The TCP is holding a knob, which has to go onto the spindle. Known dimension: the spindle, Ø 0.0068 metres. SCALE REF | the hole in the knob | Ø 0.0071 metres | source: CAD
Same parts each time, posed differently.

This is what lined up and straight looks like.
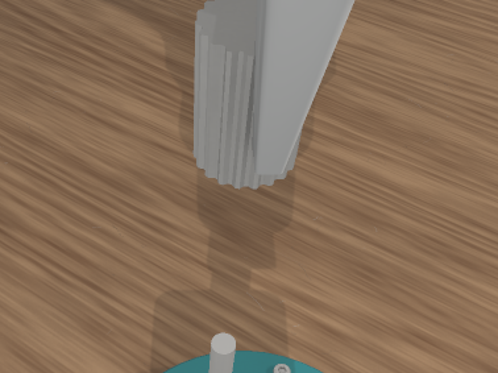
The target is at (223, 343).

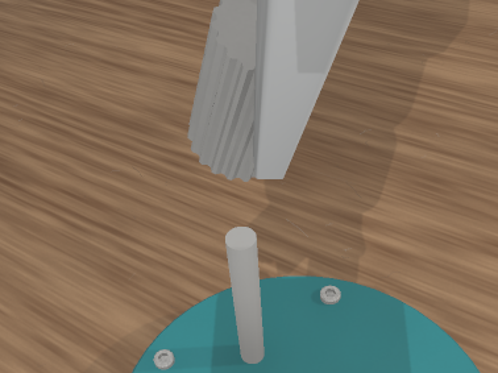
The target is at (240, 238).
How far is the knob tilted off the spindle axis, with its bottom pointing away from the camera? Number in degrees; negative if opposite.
13
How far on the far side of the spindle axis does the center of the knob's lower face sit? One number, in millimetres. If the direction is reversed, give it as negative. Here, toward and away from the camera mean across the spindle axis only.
0.0
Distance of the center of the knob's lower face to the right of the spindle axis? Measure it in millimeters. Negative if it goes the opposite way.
1.2

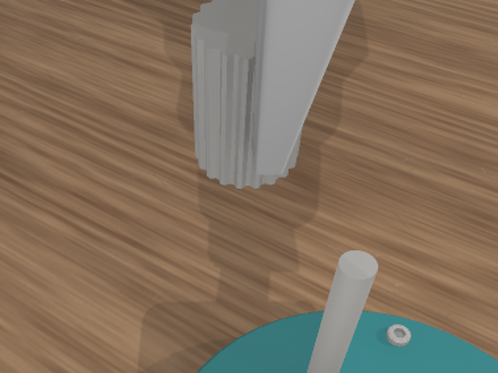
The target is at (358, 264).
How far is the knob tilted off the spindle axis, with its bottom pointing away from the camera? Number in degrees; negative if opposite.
3
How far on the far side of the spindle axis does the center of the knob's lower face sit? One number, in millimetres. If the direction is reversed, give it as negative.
10.4
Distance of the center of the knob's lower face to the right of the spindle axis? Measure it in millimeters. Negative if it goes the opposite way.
-22.6

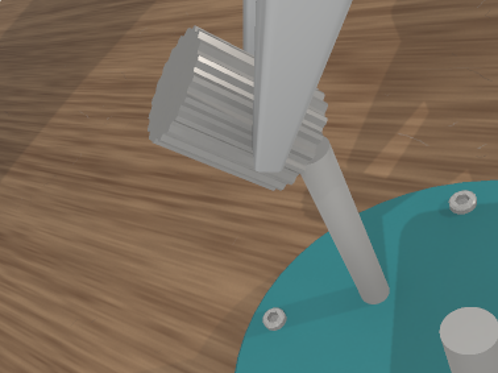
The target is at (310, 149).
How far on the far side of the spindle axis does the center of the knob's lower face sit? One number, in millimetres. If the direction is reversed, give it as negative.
-1.4
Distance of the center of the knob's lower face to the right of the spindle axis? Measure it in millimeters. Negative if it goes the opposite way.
-2.1

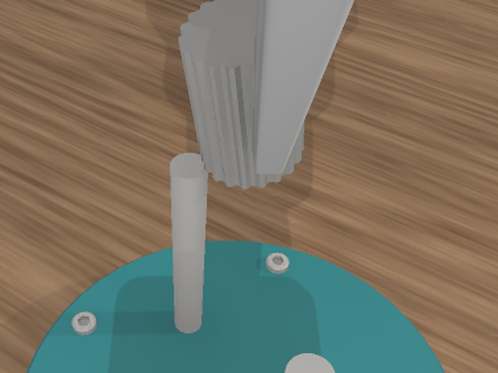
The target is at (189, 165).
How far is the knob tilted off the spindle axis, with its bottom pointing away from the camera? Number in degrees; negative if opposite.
5
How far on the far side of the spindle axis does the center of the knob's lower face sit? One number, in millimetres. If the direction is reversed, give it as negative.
2.6
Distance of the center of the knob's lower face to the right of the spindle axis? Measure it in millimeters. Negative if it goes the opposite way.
10.8

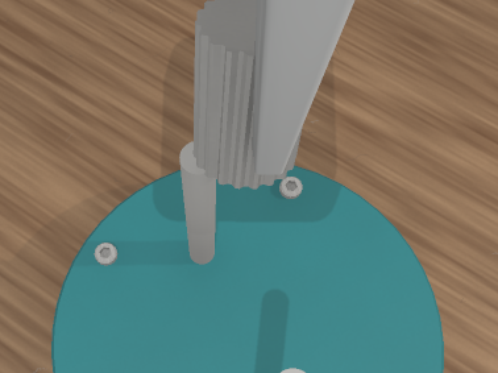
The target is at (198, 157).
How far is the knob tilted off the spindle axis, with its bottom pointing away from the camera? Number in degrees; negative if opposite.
-21
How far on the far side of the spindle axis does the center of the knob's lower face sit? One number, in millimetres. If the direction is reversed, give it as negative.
-0.9
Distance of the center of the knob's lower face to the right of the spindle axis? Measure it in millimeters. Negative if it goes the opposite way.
8.2
